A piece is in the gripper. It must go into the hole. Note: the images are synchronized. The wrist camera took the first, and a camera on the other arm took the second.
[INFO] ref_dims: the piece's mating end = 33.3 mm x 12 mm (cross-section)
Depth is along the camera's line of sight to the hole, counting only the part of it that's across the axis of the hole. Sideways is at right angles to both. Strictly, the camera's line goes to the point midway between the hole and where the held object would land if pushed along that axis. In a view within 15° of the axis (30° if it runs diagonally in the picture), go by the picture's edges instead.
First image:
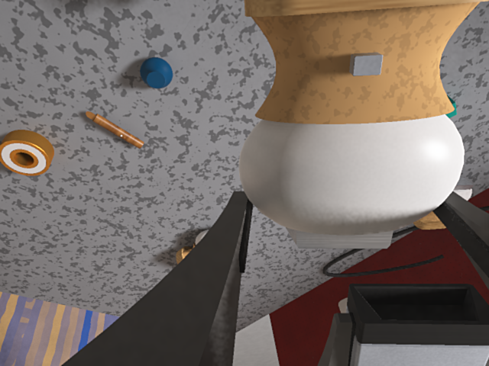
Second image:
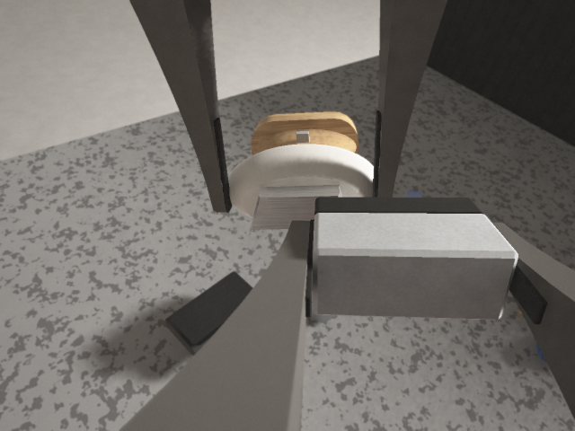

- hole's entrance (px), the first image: [419, 302]
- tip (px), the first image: [338, 235]
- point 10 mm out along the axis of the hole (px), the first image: [426, 276]
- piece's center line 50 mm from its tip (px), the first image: [356, 51]
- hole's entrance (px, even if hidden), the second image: [389, 226]
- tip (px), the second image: [299, 213]
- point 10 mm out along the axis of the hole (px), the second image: [384, 210]
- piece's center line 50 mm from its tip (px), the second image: [303, 156]
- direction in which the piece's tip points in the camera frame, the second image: [-0.06, 0.52, -0.85]
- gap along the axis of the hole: 20 mm
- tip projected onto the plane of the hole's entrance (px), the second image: [295, 244]
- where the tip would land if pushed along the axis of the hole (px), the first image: [333, 288]

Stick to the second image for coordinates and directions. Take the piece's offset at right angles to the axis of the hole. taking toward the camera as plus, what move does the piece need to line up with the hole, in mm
+3 mm

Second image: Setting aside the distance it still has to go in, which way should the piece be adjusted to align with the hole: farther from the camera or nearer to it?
Nearer

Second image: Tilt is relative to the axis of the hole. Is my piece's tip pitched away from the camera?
Yes.

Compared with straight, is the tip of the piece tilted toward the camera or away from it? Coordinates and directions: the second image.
The tip is tilted 4° away from the camera.

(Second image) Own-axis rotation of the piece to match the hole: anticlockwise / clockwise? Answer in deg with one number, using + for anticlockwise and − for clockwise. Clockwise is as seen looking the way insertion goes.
2

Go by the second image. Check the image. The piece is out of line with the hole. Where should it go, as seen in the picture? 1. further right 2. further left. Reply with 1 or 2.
1

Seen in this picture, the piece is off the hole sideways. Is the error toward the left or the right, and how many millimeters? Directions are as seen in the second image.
Toward the left, 25 mm

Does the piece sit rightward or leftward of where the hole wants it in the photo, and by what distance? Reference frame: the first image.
Leftward, 25 mm

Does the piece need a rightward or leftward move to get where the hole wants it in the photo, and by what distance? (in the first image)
Rightward, 25 mm
